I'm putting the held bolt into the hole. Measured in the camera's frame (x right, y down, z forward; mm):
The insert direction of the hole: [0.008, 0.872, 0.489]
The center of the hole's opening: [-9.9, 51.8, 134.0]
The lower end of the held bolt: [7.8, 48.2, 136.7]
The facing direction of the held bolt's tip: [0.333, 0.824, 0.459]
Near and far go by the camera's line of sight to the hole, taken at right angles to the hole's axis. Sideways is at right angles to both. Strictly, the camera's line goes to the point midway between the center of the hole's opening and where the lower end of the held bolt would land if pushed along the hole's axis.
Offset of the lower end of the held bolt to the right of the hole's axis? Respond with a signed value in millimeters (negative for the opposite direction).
17.8
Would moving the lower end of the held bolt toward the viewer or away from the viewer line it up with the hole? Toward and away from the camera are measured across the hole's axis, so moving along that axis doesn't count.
Toward
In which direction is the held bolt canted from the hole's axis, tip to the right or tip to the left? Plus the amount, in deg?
19 degrees right
